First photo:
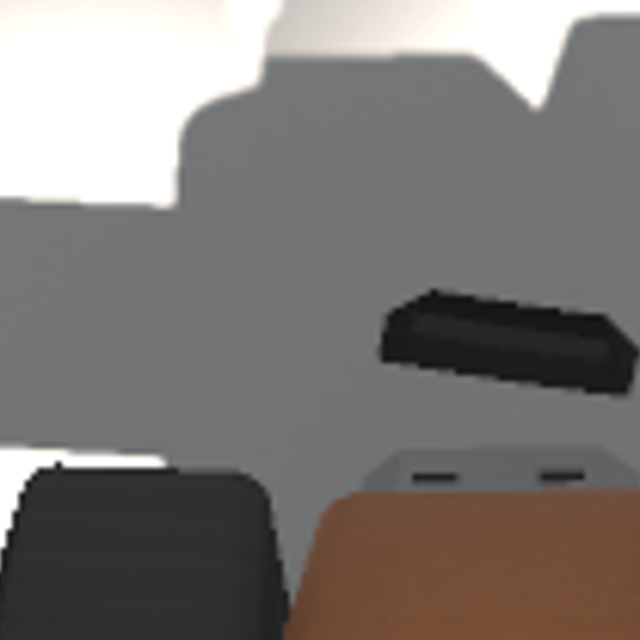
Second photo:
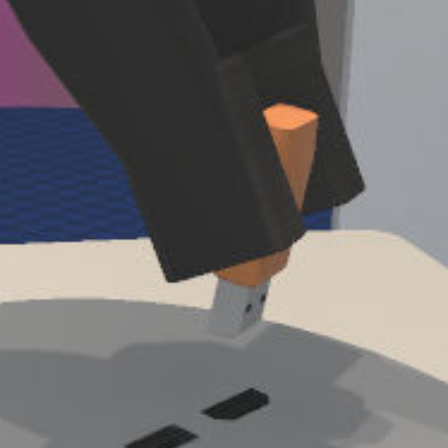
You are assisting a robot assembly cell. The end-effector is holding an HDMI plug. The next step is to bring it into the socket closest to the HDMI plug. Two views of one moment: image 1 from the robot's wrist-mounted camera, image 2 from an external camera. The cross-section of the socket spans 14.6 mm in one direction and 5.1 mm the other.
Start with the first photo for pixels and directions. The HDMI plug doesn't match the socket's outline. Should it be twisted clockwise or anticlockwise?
clockwise

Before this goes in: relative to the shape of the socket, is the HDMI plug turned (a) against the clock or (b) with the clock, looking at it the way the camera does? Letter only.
a

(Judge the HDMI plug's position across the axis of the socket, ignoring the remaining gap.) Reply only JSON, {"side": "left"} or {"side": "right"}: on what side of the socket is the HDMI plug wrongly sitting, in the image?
{"side": "left"}

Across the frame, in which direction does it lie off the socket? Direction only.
left

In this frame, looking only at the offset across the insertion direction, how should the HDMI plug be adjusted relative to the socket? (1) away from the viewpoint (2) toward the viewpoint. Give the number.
2

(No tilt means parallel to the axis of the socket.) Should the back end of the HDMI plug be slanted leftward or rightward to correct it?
It should be slanted rightward.

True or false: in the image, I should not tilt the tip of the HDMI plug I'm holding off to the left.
False

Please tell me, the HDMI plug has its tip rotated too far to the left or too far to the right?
Too far to the right.
